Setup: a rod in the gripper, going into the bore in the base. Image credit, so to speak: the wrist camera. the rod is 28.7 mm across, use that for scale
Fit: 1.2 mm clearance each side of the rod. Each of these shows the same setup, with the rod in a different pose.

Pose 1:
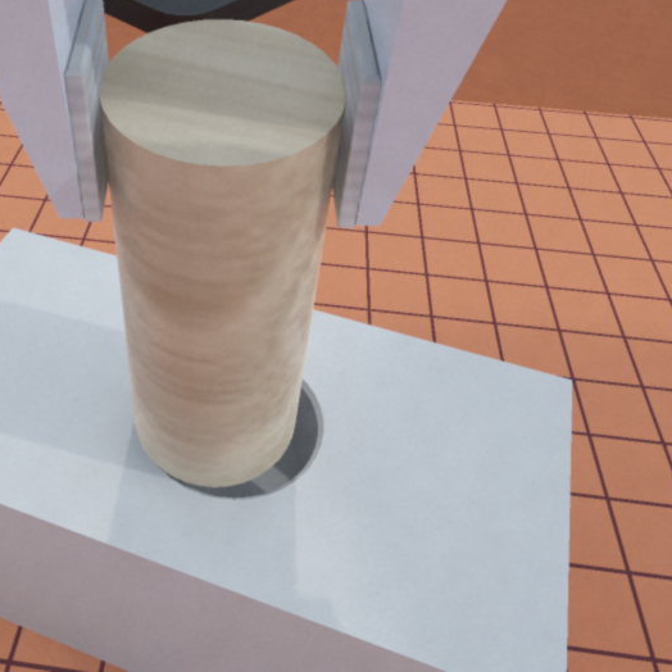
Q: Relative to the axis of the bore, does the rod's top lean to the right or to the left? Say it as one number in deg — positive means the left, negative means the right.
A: 0.4

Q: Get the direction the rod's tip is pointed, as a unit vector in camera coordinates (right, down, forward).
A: [-0.01, 0.71, 0.70]

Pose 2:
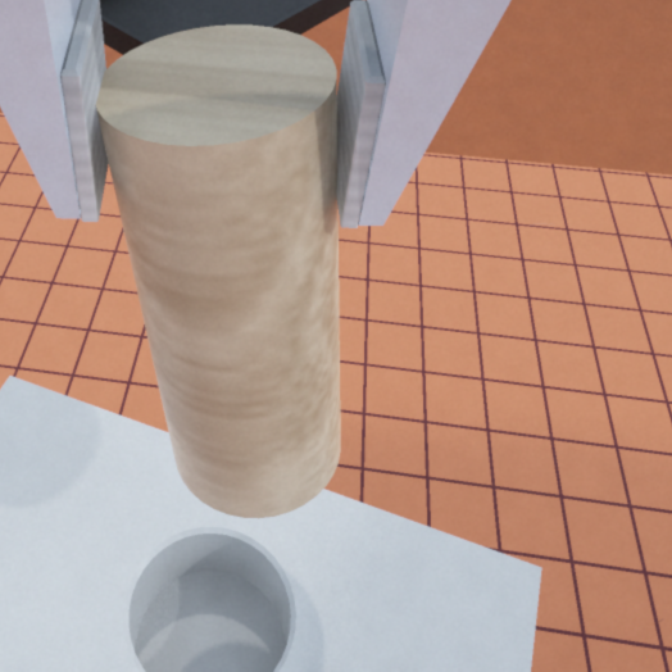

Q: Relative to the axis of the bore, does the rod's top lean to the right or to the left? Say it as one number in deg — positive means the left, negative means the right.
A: 5.7

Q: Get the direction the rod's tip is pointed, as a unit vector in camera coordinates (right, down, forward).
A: [0.10, 0.78, 0.61]

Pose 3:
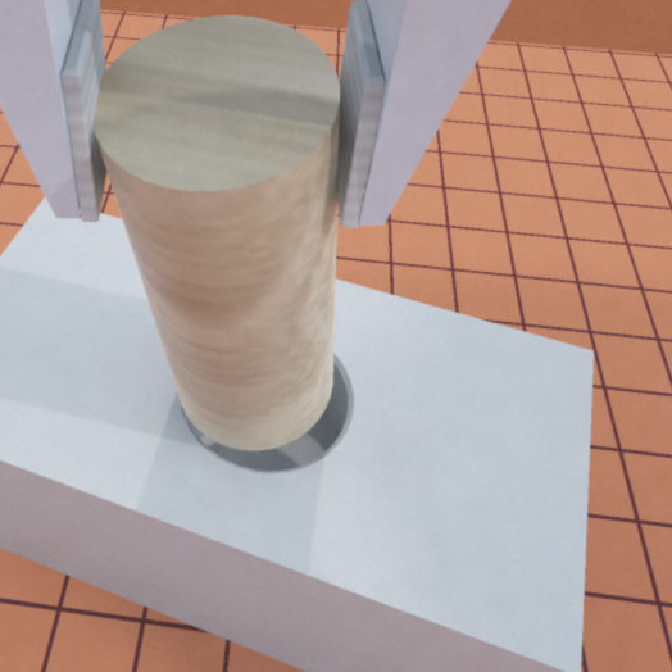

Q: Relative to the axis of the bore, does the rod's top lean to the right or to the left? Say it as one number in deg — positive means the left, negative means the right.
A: 5.7

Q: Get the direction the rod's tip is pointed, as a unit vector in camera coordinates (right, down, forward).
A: [0.10, 0.62, 0.78]

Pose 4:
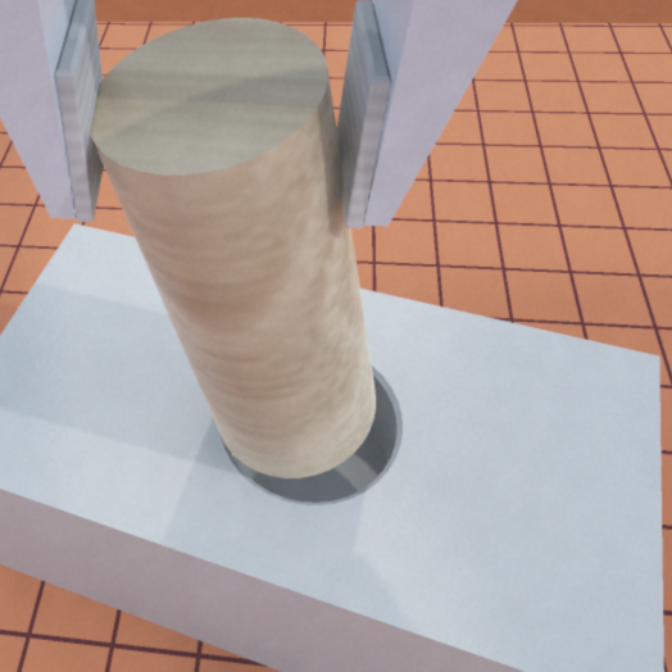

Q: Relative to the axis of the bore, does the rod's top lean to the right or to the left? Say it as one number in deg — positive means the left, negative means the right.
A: 8.1

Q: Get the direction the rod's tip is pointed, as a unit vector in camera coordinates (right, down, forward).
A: [0.22, 0.68, 0.70]
